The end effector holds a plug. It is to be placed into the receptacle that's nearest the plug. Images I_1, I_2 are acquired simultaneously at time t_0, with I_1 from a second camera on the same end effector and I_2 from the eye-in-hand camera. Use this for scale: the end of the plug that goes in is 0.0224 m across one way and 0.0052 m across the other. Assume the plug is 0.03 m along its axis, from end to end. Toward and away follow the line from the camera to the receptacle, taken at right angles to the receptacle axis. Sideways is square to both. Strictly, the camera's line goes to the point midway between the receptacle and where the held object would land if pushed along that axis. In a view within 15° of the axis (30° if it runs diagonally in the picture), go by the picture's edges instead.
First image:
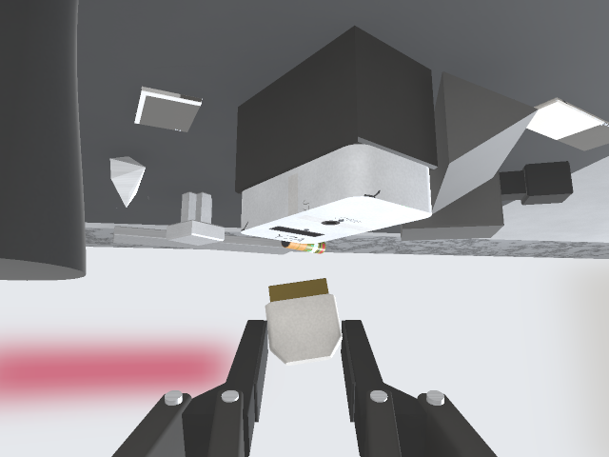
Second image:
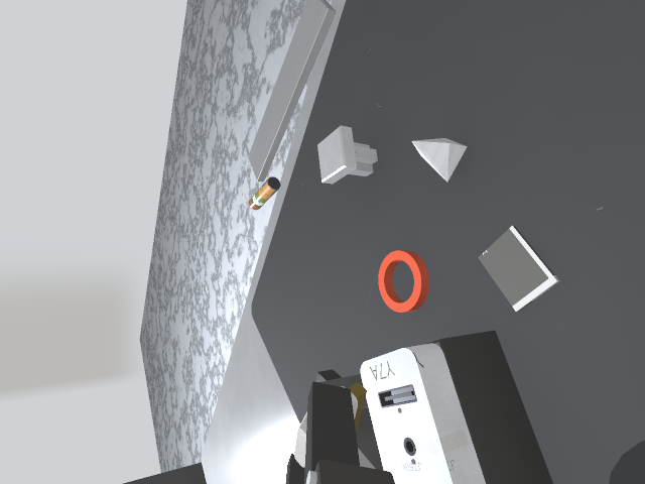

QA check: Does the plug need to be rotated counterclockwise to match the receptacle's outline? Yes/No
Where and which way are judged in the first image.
No

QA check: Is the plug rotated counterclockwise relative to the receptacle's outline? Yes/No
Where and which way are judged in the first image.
Yes

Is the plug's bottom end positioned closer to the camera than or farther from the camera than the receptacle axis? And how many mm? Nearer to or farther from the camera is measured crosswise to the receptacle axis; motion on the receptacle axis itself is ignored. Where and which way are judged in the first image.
0.0 mm

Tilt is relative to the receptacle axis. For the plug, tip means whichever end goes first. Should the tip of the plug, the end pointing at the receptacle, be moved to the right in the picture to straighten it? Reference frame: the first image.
Yes

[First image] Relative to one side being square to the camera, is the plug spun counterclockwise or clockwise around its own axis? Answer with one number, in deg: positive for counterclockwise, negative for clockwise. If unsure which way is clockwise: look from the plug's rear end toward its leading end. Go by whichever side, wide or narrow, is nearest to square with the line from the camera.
-1

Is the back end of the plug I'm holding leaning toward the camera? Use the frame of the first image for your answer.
Yes.

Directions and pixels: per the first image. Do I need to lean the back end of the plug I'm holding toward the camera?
No.
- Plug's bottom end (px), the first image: (297, 284)
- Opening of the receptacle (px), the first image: (297, 231)
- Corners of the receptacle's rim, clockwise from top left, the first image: (270, 228), (278, 226), (323, 234), (314, 236)
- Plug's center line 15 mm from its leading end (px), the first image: (302, 321)
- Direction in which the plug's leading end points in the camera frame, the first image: [-0.14, -0.87, 0.46]
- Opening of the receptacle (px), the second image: (396, 396)
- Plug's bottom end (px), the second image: (357, 406)
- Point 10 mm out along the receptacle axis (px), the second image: (378, 401)
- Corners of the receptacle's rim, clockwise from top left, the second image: (378, 393), (412, 385), (416, 400), (382, 406)
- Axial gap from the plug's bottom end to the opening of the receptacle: 20.8 mm
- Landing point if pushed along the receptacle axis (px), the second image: (396, 396)
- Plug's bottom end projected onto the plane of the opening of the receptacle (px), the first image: (297, 231)

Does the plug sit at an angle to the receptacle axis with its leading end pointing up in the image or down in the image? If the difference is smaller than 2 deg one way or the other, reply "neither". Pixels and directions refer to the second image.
Up
